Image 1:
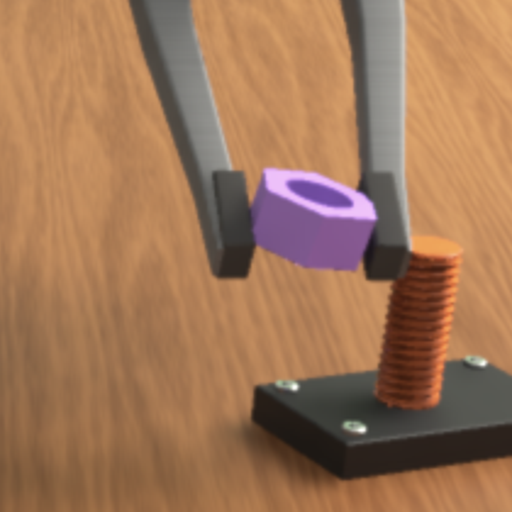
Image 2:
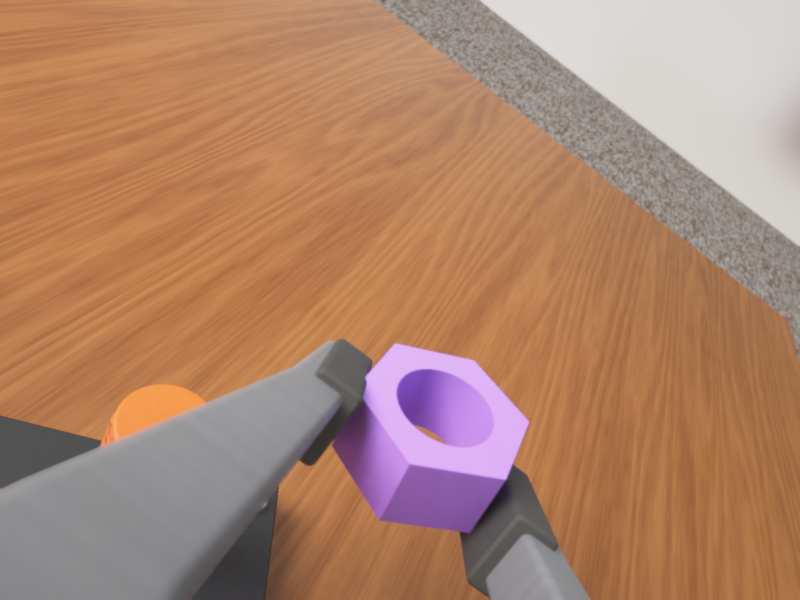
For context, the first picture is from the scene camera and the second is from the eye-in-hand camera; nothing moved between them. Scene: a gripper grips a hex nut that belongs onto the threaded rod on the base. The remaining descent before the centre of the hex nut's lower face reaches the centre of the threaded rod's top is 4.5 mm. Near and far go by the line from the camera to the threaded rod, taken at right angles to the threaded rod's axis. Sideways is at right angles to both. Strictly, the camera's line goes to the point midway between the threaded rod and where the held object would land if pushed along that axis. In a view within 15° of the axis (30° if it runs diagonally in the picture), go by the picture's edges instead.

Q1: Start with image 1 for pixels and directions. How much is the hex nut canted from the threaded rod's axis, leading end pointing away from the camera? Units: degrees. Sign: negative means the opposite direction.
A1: 0
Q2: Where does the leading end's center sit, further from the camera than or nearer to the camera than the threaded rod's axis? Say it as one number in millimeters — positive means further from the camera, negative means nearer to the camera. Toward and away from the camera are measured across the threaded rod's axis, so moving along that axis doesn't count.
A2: -26.6
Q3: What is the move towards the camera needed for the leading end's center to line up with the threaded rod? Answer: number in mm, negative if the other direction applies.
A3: -26.6
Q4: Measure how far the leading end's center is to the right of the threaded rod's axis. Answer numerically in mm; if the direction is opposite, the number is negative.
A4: -29.5
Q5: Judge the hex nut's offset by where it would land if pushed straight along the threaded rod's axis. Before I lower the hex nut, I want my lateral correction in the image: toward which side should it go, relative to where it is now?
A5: The right.
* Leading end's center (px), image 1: (299, 246)
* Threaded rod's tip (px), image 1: (429, 245)
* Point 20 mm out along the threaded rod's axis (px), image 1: (441, 166)
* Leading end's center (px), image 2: (415, 460)
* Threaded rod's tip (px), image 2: (169, 426)
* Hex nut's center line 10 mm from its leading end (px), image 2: (437, 421)
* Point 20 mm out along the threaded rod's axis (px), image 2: (211, 344)
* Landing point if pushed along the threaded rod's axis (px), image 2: (402, 473)
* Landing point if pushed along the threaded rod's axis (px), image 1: (297, 264)
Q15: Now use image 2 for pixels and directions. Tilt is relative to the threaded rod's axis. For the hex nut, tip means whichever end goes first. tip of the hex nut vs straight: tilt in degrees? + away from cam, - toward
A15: -3°
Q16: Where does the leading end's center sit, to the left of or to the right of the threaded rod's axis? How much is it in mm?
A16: Right, 33.9 mm
